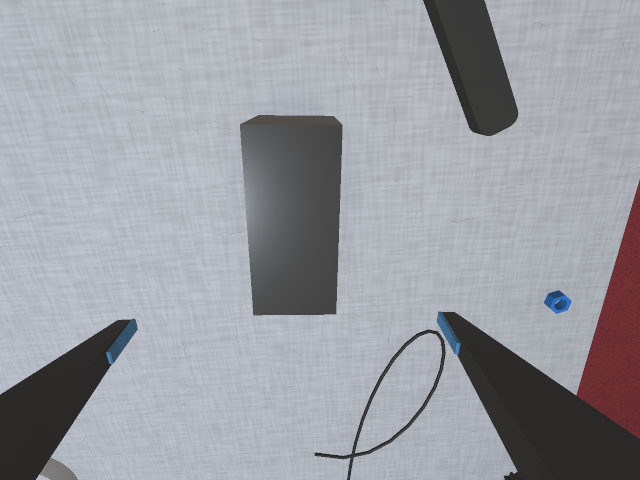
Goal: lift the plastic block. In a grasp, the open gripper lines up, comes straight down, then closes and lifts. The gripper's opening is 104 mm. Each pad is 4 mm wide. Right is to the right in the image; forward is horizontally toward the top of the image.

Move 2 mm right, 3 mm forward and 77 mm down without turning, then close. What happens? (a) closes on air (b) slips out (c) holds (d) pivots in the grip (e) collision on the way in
a

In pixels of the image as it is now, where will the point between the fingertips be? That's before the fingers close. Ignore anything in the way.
[299, 231]

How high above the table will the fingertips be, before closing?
76 mm

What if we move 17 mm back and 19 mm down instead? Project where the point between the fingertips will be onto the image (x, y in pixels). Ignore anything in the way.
[292, 327]

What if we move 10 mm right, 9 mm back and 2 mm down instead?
[317, 337]

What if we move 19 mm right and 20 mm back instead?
[341, 364]

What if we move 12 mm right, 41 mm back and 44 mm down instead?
[320, 335]

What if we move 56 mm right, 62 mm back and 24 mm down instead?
[413, 397]

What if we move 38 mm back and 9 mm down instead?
[292, 384]

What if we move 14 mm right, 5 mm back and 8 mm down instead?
[328, 317]

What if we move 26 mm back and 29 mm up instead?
[286, 450]
